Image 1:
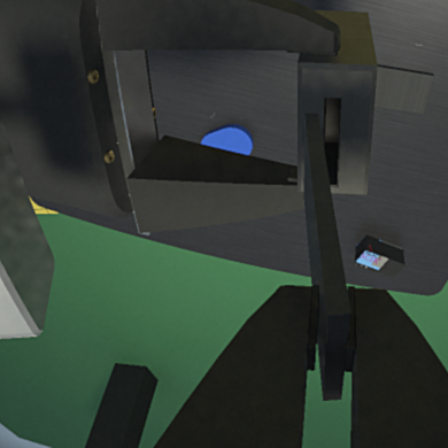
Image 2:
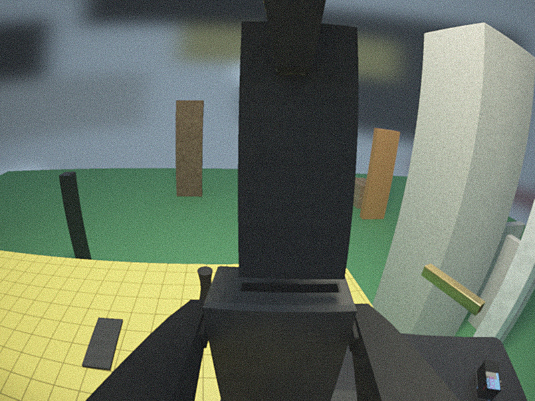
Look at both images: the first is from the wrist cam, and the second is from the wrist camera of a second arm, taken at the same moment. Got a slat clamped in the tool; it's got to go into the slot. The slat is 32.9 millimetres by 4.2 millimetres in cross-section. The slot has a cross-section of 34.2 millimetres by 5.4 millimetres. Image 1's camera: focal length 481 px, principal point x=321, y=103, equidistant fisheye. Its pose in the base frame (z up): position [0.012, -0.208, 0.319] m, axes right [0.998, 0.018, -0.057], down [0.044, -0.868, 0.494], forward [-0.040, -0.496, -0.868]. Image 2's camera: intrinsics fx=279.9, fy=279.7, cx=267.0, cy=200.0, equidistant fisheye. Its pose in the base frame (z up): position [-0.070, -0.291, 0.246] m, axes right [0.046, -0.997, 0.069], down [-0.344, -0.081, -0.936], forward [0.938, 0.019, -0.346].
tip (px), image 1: x=310, y=158
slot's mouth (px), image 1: x=331, y=144
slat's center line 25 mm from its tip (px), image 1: x=316, y=207
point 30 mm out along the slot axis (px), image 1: x=328, y=198
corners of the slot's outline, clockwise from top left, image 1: x=324, y=98, x=341, y=99, x=337, y=186, x=322, y=185
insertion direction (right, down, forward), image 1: [0.04, -0.44, 0.90]
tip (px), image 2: x=292, y=276
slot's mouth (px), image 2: x=290, y=286
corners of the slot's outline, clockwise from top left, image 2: x=242, y=280, x=337, y=282, x=339, y=291, x=240, y=290
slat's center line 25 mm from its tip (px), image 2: x=296, y=198
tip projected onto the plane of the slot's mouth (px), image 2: x=290, y=298
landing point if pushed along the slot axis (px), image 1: x=312, y=143
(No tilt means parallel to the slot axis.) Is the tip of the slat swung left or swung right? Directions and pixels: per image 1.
It's swung left.
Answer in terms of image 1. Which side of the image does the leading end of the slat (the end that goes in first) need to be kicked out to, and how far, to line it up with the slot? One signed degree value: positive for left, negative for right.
-7.2°
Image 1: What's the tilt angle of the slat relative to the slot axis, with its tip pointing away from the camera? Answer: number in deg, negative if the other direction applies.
-0.2
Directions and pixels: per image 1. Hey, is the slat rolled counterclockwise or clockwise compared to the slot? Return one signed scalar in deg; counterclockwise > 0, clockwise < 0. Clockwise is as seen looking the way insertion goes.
0.0
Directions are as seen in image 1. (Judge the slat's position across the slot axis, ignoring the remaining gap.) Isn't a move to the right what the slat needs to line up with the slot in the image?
Yes
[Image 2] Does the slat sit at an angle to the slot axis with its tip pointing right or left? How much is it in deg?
0.1 degrees left
